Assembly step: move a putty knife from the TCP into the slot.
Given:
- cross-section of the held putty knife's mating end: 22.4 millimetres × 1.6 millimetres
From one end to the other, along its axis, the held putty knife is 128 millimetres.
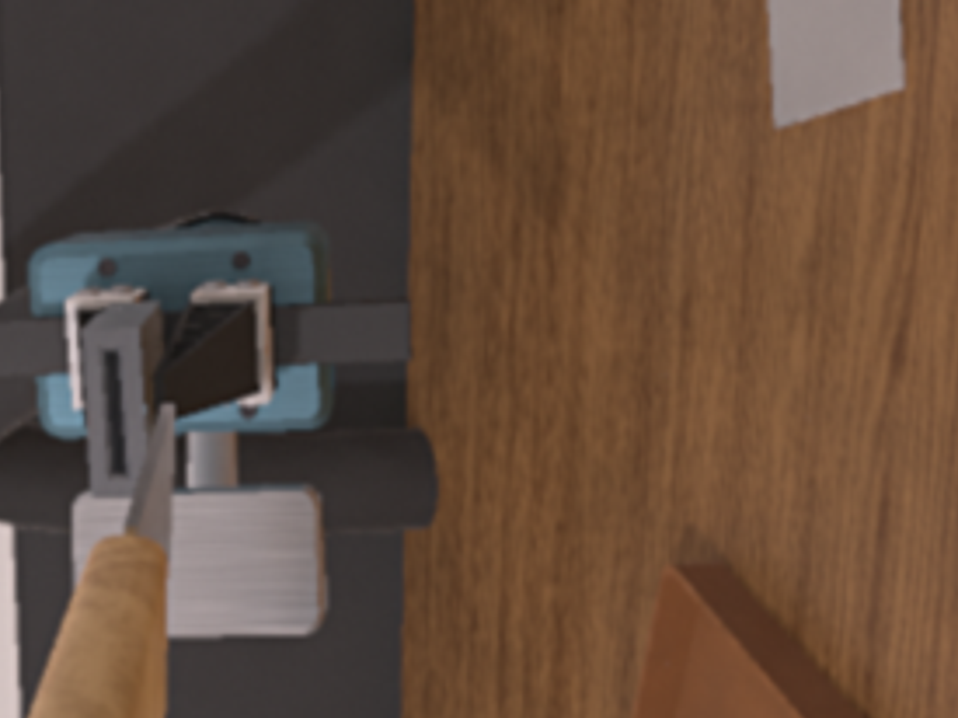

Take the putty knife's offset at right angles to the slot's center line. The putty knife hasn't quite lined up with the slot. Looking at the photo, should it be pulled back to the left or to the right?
It should be pulled back to the left.

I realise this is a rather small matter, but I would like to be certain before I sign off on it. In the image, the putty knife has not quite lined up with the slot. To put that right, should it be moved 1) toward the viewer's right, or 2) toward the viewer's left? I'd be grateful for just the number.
2

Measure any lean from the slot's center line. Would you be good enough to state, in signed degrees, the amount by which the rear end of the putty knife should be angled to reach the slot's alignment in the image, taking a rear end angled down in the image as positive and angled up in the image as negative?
-4.1°

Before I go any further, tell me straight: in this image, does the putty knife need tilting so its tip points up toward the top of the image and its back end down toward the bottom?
No

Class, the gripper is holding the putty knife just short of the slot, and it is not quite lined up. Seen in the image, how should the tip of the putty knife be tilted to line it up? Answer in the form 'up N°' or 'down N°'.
down 4.1°

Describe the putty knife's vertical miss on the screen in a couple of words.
Too far up

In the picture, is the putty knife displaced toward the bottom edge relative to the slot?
No

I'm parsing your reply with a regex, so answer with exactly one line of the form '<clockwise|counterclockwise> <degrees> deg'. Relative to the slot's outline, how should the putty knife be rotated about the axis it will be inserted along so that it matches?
counterclockwise 5.0 deg

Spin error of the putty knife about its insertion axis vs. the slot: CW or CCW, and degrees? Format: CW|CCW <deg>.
CW 5.0

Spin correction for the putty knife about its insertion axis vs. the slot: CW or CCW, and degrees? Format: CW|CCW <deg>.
CCW 5.0
